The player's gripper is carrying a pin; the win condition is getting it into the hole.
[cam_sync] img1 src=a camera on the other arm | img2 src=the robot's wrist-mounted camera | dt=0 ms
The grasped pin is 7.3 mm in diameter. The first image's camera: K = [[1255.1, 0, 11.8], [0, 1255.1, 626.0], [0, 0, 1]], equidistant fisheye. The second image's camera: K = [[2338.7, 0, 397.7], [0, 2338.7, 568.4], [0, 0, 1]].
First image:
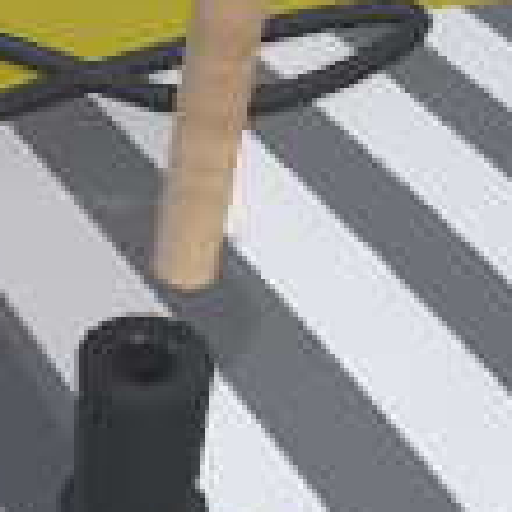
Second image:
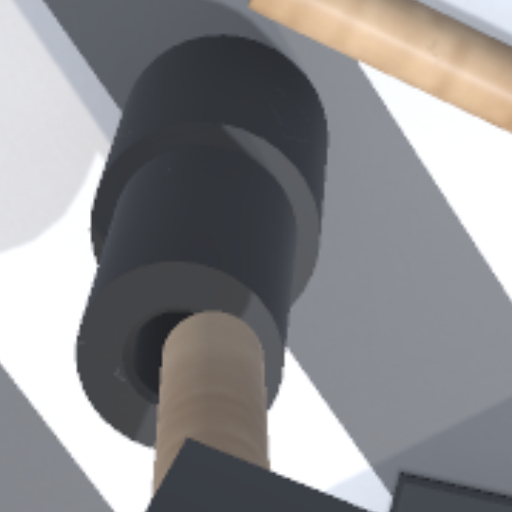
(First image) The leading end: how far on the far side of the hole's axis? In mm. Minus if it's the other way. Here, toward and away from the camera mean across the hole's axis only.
4.4

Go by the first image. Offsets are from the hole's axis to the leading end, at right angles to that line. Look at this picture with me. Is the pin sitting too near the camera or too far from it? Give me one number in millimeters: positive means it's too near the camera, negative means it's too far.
-4.4 mm

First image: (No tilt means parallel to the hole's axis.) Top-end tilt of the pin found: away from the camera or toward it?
The top end is tilted 6° away from the camera.

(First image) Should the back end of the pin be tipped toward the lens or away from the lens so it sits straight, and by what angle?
Toward the lens, 6°

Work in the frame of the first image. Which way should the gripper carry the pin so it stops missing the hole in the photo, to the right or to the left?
It should carry it to the left.

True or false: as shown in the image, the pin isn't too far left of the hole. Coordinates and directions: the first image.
True

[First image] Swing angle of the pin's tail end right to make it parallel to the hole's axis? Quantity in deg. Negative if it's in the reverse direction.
-4

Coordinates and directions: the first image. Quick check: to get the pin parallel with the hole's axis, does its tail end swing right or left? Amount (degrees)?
Left, 4 degrees
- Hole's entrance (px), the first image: (145, 358)
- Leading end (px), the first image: (183, 269)
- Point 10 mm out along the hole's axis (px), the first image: (150, 292)
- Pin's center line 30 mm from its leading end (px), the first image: (225, 25)
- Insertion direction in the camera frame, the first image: [0.02, 0.57, 0.82]
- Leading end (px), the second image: (212, 360)
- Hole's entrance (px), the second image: (179, 359)
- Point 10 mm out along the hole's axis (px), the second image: (168, 414)
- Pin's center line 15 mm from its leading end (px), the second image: (212, 428)
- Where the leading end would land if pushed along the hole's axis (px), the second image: (222, 306)
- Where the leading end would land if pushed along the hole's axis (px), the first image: (176, 336)
